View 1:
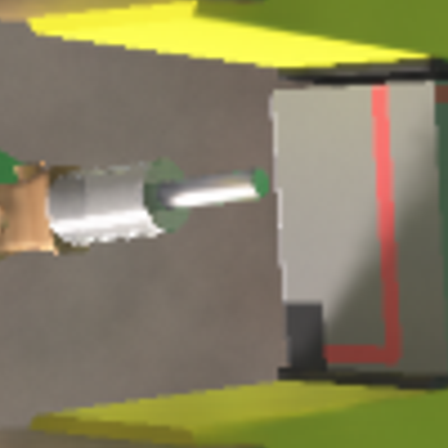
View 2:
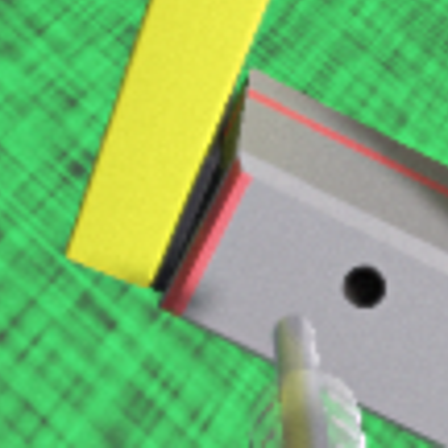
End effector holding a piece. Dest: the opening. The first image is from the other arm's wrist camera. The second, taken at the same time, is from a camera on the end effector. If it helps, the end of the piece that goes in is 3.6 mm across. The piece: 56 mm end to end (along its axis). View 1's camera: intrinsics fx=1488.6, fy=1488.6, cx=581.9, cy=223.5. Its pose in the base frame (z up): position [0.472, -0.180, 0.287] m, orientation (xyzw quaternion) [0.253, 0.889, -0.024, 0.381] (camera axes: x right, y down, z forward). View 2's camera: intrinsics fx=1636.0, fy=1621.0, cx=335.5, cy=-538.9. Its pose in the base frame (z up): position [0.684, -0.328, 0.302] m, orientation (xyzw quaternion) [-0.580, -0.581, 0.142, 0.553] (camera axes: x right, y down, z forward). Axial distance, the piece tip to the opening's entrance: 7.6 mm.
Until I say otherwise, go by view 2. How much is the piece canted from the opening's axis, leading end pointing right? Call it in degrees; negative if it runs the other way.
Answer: -6
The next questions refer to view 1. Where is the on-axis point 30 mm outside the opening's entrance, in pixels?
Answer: (97, 233)
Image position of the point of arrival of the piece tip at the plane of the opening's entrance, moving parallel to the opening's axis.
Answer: (315, 181)
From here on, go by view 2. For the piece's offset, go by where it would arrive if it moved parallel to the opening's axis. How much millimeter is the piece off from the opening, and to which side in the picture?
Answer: 6 mm to the left
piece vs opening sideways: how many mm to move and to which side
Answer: 6 mm, right
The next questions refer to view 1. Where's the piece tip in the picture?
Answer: (261, 182)
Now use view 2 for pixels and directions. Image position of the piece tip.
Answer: (292, 333)
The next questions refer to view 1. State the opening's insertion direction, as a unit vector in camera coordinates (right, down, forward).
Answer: [0.91, -0.01, -0.41]
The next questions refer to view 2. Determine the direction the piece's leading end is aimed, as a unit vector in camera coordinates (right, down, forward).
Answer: [-0.10, -0.01, 1.00]
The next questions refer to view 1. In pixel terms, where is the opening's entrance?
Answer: (302, 231)
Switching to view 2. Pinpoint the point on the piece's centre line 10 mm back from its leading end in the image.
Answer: (300, 400)
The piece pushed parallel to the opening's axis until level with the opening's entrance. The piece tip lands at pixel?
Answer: (295, 289)
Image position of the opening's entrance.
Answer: (364, 287)
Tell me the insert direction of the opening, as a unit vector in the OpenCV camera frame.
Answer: [0.01, 0.00, 1.00]
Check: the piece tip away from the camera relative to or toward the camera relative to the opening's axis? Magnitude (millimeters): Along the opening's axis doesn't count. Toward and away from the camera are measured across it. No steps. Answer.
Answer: 0 mm
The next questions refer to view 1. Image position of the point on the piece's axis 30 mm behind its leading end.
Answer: (60, 211)
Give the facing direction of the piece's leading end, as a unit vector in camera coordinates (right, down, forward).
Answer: [0.92, -0.11, -0.38]
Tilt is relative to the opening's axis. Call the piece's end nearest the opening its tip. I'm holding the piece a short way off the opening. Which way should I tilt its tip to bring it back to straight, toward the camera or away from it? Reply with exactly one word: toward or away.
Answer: toward
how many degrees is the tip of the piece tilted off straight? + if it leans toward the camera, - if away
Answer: -2°
